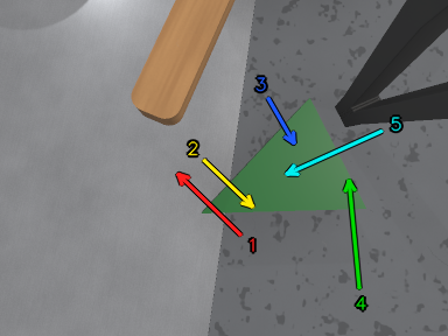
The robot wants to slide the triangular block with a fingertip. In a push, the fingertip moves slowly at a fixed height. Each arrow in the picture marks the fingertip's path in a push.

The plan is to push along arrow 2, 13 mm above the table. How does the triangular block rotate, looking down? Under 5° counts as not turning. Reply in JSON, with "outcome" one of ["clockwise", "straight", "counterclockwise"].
{"outcome": "counterclockwise"}
